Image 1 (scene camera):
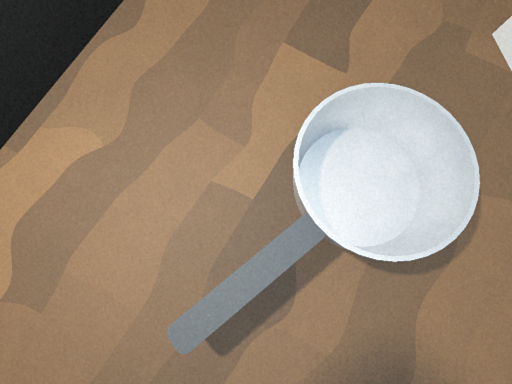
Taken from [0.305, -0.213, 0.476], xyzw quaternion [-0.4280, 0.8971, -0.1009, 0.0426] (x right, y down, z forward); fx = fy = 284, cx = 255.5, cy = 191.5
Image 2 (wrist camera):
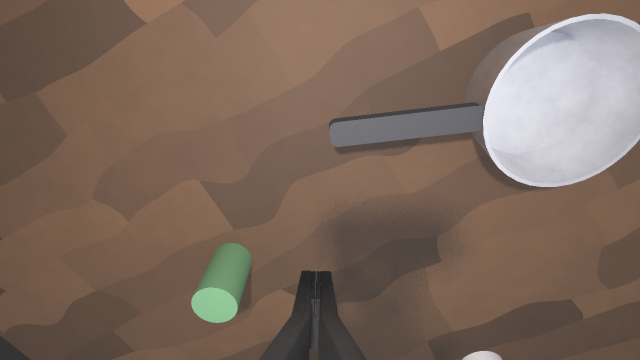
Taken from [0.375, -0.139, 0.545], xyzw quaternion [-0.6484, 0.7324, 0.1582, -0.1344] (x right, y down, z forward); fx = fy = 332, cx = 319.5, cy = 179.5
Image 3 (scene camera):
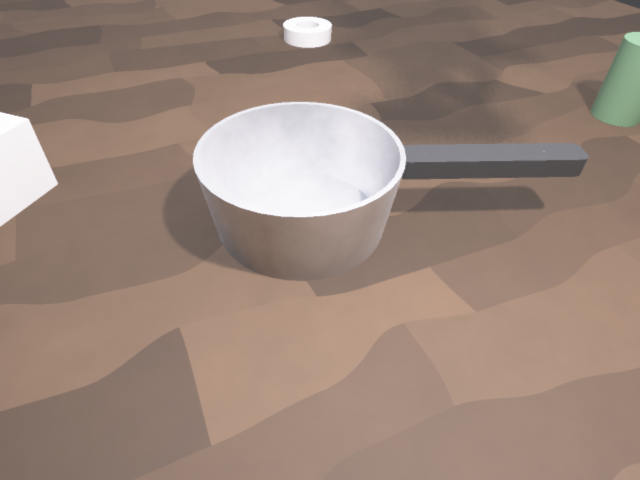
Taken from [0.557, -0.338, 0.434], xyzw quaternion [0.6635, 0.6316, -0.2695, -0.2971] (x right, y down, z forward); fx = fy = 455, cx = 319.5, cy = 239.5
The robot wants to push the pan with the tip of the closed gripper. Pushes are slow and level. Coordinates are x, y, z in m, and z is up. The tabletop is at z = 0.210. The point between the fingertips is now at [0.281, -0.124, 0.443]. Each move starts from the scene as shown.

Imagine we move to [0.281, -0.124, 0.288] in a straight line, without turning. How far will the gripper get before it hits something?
All the way

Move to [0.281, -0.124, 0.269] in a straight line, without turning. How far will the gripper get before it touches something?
All the way

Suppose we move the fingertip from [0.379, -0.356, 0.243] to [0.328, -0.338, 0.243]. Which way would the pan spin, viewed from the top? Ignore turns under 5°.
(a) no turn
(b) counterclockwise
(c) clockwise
a

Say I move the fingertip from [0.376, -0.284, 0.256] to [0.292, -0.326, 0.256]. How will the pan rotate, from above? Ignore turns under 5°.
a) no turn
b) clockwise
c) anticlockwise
a

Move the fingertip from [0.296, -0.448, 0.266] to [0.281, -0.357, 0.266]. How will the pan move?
It slides, and turns clockwise by about 10° (seen from above).

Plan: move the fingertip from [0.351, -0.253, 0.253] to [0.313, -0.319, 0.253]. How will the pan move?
It slides, and turns clockwise by about 10° (seen from above).

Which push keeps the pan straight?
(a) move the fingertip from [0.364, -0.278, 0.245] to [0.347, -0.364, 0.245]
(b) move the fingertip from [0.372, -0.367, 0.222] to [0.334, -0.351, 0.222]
(b)
